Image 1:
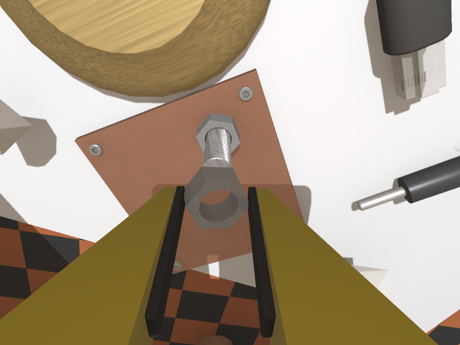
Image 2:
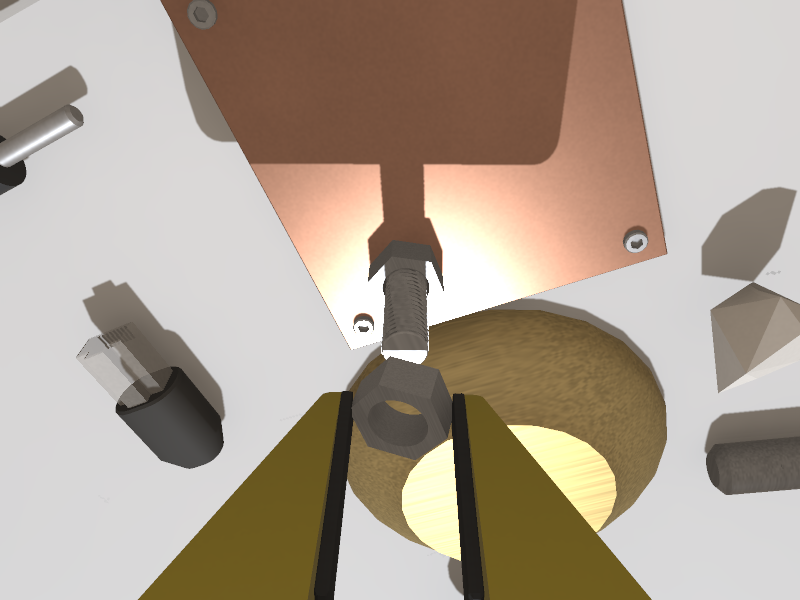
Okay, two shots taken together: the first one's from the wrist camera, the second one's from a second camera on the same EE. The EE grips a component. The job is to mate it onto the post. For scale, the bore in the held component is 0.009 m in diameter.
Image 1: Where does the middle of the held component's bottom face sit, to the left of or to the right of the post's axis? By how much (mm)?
Left, 0.6 mm
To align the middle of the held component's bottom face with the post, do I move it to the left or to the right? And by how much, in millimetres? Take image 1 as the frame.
Right, 0.6 mm
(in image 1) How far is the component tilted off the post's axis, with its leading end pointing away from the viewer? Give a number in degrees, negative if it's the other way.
1
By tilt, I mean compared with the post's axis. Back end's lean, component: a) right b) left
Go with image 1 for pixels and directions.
a
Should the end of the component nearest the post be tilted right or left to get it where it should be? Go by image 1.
right
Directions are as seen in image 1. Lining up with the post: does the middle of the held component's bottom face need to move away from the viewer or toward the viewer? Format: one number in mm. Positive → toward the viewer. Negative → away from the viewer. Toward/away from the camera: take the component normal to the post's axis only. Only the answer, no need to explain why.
-0.4
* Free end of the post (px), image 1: [216, 170]
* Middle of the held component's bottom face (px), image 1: [213, 189]
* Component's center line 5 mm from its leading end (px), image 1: [217, 201]
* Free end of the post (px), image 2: [405, 351]
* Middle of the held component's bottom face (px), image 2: [408, 392]
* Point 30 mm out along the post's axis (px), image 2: [402, 499]
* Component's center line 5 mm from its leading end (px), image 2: [400, 415]
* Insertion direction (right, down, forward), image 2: [0.02, -0.55, 0.83]
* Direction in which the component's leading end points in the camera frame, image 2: [0.23, -0.54, 0.81]
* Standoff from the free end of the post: 9.6 mm
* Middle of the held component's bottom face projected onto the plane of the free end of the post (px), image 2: [408, 353]
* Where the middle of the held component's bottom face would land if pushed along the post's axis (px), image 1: [214, 169]
